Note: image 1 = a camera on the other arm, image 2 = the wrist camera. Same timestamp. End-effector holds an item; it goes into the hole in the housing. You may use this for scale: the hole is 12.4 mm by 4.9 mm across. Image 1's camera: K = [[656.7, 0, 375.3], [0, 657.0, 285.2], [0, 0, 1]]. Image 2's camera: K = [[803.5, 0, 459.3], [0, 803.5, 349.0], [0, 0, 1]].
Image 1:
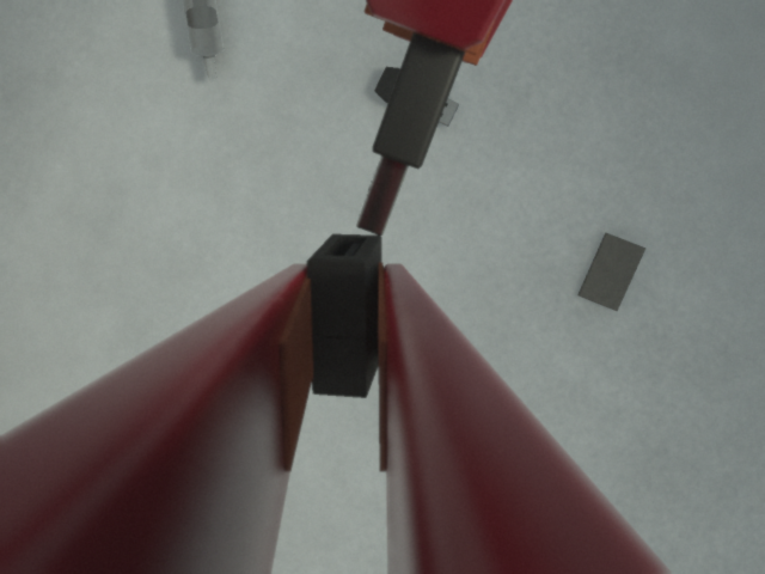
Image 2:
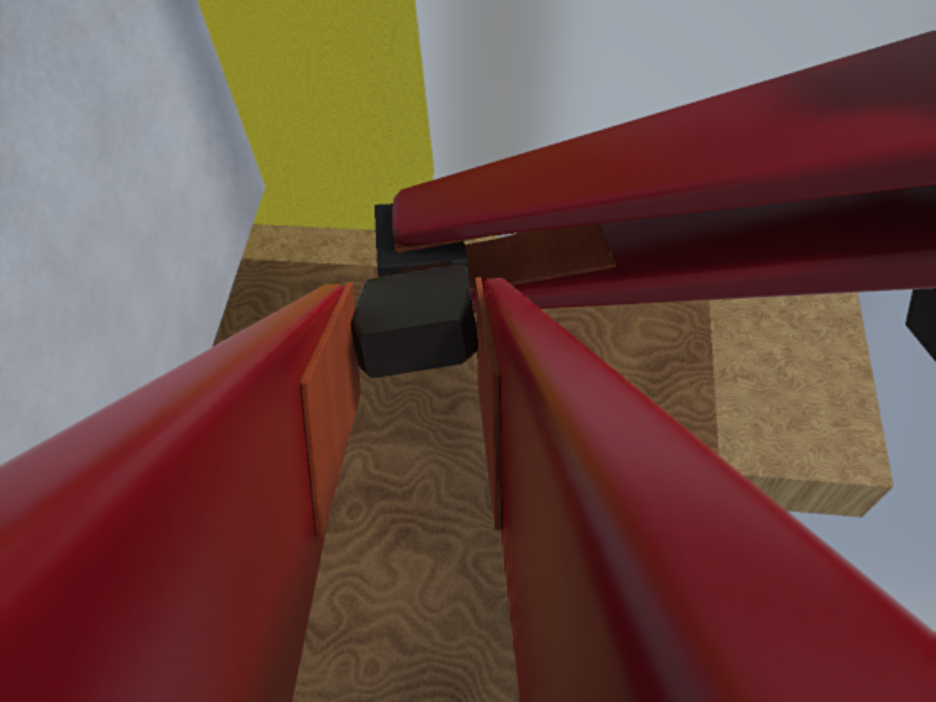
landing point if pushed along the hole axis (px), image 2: [419, 266]
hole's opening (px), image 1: [346, 245]
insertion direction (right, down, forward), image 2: [-0.11, -0.62, 0.78]

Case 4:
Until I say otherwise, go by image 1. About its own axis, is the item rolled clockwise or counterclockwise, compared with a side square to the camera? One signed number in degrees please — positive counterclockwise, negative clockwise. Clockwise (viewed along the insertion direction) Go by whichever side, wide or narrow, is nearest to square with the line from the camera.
+2
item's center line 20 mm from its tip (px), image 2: [417, 306]
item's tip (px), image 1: [370, 224]

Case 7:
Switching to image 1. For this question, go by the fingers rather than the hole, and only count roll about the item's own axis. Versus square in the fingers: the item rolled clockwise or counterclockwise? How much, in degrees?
counterclockwise, 7°

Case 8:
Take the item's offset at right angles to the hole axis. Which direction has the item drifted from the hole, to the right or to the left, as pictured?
It has drifted to the right.

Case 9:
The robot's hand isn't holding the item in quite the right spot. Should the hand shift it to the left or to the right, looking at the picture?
It should shift it to the left.
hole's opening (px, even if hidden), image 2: [423, 284]

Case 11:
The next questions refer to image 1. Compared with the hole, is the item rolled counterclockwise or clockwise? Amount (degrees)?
counterclockwise, 7°
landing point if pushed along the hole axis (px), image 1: [370, 245]
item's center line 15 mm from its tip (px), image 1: [402, 137]
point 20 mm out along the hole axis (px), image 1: [343, 123]
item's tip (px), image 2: [421, 277]

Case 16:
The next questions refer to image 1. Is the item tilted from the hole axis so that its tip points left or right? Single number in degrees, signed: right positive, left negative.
-21

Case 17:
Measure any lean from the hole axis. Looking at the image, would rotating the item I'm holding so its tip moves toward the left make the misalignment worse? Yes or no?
Yes
